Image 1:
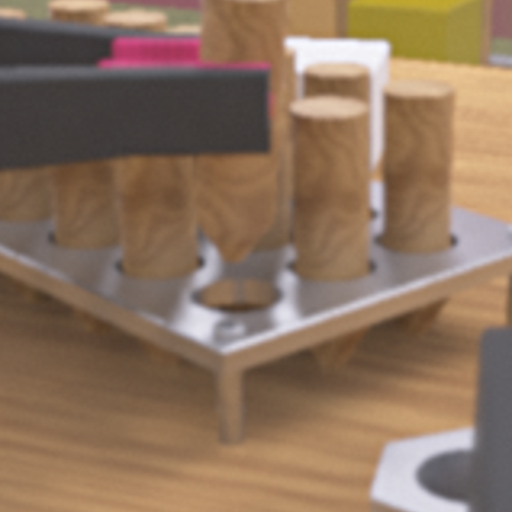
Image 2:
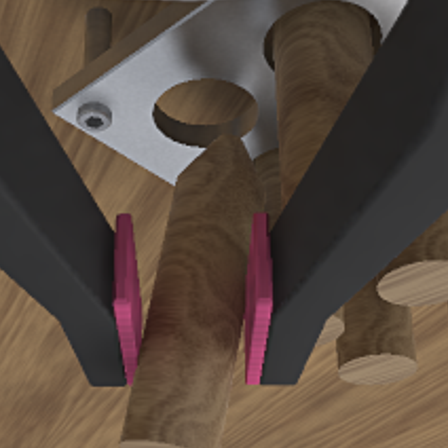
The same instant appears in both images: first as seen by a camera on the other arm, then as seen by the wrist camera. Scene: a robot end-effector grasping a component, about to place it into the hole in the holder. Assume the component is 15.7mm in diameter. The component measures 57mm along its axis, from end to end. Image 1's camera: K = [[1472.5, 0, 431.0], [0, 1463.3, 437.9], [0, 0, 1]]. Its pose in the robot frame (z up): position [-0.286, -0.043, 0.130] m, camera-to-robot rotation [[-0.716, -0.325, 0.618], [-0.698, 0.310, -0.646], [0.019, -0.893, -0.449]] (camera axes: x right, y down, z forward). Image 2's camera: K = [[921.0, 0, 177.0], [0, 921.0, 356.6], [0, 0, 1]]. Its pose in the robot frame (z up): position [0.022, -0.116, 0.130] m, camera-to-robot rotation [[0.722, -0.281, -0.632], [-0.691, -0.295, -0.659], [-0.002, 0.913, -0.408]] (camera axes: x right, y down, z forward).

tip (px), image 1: (231, 256)
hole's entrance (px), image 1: (237, 296)
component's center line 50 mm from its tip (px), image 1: (244, 19)
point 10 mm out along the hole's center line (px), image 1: (235, 248)
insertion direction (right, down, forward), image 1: [-0.02, 0.89, 0.45]
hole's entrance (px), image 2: (205, 114)
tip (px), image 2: (230, 141)
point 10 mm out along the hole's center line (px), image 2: (206, 160)
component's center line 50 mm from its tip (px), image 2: (176, 413)
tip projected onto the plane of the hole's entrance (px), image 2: (229, 110)
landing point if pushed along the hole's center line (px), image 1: (233, 288)
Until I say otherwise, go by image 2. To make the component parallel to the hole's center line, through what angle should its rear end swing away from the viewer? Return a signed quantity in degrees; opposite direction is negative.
-5
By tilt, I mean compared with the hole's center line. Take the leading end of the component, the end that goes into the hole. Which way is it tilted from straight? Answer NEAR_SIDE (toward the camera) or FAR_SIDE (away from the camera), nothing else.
NEAR_SIDE
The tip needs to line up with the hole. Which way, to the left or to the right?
left
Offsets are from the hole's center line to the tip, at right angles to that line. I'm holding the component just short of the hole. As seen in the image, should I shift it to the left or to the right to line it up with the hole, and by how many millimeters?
To the left, 4.3 mm
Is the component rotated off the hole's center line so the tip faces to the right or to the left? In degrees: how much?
right, 11 deg
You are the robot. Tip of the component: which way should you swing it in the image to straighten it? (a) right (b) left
b
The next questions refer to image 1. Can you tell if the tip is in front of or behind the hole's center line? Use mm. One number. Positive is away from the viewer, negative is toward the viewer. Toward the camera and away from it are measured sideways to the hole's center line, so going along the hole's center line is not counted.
4.3
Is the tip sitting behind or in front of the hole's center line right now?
behind
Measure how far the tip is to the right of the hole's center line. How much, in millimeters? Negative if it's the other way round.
-0.7
